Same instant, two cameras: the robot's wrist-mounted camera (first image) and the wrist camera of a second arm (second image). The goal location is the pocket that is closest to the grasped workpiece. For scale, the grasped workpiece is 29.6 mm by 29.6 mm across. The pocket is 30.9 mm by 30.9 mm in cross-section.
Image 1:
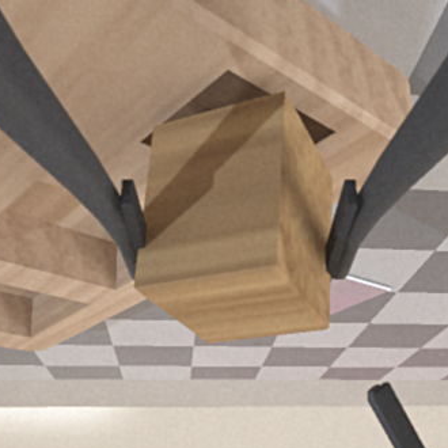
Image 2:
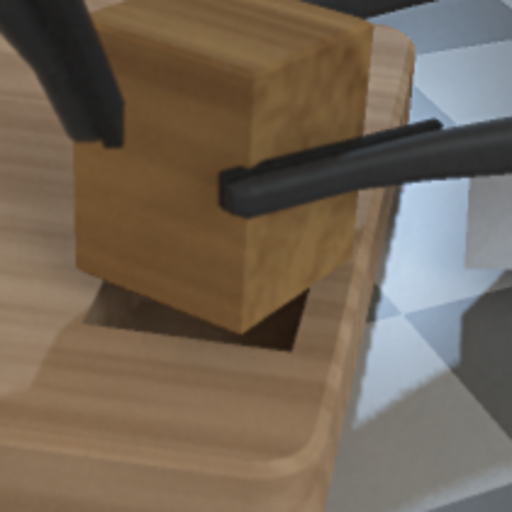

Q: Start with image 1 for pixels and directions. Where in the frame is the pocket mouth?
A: [237, 137]
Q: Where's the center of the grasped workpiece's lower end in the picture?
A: [247, 150]
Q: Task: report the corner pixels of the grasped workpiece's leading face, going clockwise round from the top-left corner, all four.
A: [159, 124], [283, 91], [328, 174], [220, 197]
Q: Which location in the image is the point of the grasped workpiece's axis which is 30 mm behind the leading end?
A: [239, 272]
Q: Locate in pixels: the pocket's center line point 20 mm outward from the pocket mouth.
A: [239, 219]
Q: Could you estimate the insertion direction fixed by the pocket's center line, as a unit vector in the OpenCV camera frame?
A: [-0.03, -0.97, 0.24]
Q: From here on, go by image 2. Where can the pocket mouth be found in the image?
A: [209, 278]
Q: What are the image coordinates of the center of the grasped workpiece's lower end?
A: [217, 266]
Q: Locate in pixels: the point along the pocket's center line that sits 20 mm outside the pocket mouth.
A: [210, 165]
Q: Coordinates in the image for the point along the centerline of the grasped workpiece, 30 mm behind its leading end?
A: [224, 78]
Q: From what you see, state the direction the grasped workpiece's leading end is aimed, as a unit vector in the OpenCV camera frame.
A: [-0.11, 0.85, 0.51]
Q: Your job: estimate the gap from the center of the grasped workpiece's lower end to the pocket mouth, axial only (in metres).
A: 0.0034 m
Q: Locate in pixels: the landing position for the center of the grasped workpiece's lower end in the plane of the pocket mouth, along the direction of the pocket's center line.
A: [217, 285]
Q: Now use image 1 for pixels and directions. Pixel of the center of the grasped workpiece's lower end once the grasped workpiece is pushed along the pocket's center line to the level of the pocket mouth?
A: [247, 136]
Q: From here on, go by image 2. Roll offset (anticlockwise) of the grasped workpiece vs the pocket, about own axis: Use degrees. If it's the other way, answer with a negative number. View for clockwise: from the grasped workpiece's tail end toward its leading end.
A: -24
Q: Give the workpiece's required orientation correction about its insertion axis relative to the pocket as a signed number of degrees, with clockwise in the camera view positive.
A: -24°
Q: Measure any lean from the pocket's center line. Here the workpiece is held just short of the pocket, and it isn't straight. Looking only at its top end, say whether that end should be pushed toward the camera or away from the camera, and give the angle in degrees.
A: Toward the camera, 6°
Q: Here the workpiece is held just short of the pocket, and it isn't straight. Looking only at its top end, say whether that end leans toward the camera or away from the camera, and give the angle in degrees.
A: Away from the camera, 6°
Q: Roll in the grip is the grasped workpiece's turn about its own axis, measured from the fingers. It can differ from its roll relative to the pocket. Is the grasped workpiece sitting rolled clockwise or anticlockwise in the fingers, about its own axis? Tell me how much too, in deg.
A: Anticlockwise, 25 deg
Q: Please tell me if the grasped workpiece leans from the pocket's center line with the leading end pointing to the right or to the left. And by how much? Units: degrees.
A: Left, 2 deg
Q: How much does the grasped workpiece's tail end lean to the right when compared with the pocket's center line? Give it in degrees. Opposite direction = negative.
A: 2
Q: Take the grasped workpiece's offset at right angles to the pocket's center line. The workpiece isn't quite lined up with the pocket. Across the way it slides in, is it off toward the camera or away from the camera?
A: toward
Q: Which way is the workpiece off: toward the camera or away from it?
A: Toward the camera, 1.9 mm.
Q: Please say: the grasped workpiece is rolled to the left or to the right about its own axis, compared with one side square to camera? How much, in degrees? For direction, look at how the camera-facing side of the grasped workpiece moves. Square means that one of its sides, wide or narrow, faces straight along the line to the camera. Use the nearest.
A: Left, 35 deg
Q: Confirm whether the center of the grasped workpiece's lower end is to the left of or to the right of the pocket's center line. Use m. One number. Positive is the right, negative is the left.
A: 0.0011
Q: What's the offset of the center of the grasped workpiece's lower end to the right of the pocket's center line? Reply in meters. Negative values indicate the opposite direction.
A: 0.0011
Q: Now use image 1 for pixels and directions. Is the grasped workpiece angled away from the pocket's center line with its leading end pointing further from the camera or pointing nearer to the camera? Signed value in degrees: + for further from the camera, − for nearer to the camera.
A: 4
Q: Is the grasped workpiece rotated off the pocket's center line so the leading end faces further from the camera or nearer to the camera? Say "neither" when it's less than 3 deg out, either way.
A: Further
